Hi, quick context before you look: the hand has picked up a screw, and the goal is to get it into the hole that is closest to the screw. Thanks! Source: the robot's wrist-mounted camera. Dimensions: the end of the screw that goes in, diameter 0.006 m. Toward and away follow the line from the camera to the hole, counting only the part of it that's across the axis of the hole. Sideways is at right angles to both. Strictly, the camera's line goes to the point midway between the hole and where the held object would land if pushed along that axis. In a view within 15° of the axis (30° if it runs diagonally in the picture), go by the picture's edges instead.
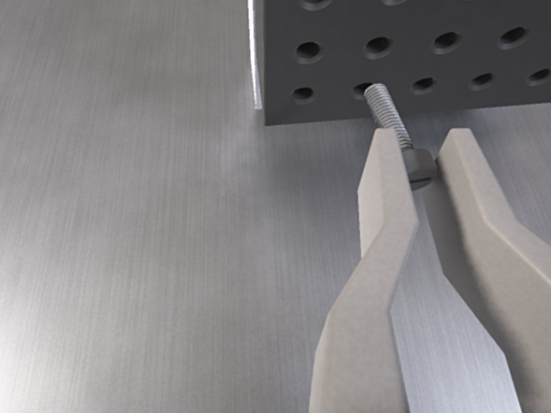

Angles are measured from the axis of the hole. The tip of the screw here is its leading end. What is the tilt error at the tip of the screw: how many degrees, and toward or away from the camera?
2.0° away from the camera
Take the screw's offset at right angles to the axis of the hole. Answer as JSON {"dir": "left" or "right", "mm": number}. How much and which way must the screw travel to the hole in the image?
{"dir": "right", "mm": 3.9}
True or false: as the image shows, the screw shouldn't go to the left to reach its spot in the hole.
True
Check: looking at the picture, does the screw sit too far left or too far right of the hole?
Too far left
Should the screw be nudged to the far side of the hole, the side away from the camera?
No
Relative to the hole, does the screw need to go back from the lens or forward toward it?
Forward toward the lens, 1.7 mm.
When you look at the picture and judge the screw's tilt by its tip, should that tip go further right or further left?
The tip should go further right.
